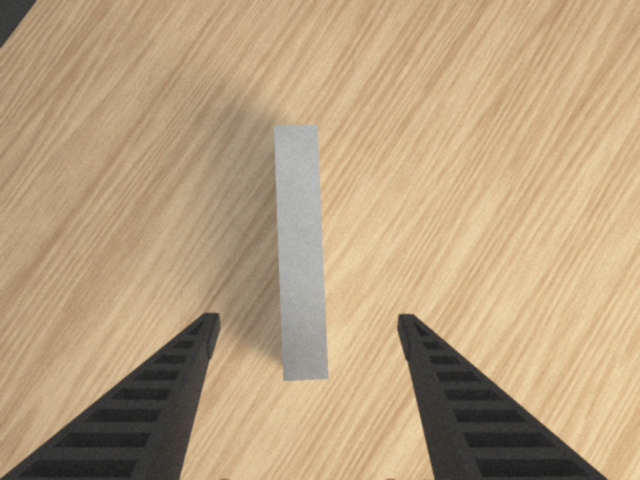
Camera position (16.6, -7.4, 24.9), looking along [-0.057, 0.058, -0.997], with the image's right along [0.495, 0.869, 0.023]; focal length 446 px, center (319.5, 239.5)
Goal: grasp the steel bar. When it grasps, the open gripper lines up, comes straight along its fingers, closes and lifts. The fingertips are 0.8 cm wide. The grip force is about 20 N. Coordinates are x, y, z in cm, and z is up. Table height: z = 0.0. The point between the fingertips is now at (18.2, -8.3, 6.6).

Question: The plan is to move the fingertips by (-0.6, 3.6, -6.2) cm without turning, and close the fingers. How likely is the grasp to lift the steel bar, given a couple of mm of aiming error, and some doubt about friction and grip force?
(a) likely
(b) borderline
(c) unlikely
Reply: c

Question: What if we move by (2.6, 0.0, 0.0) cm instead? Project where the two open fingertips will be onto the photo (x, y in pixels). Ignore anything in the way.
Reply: (251, 377) and (430, 378)

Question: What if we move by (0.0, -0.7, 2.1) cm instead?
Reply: (191, 335) and (392, 336)
